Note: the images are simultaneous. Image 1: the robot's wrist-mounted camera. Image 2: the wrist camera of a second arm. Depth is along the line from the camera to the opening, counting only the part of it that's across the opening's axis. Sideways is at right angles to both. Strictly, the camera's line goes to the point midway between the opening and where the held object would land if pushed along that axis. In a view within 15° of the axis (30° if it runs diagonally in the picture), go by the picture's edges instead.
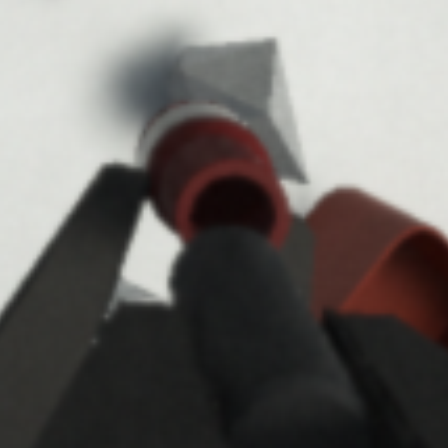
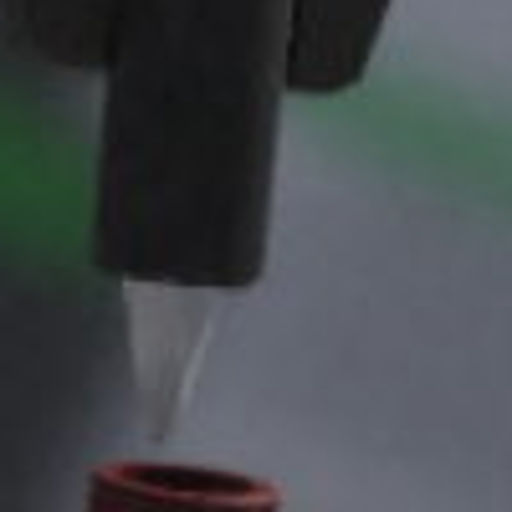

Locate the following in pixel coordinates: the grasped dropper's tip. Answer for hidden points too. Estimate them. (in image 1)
(209, 238)

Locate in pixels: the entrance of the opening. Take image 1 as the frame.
(232, 216)

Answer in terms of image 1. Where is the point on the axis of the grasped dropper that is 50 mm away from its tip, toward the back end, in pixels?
(278, 412)

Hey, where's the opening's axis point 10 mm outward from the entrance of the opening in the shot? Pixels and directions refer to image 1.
(245, 237)

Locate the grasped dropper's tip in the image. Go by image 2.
(158, 442)

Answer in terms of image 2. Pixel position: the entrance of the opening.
(184, 479)

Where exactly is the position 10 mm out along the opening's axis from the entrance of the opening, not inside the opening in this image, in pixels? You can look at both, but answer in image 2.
(193, 377)

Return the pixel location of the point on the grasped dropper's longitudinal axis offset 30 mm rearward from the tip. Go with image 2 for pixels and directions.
(189, 123)

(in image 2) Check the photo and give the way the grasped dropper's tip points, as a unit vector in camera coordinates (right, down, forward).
[-0.08, 0.99, 0.11]

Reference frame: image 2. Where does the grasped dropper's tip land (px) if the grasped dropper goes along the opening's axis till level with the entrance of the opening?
(155, 483)

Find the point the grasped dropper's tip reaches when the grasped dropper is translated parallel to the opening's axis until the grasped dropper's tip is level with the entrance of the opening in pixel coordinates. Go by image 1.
(205, 230)

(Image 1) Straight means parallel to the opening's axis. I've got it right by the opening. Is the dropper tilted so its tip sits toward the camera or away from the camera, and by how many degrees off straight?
Tip toward the camera, 2°

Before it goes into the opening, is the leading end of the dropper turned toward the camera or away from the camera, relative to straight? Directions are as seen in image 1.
toward

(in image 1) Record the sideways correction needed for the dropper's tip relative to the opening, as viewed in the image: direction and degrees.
Left, 3°

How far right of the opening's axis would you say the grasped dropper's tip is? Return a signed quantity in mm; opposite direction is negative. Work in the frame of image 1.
-4.7

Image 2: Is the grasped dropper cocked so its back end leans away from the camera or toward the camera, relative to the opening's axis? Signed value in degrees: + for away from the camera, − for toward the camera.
-3

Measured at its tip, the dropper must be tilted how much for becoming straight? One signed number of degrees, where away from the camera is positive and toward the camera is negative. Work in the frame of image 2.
-3°
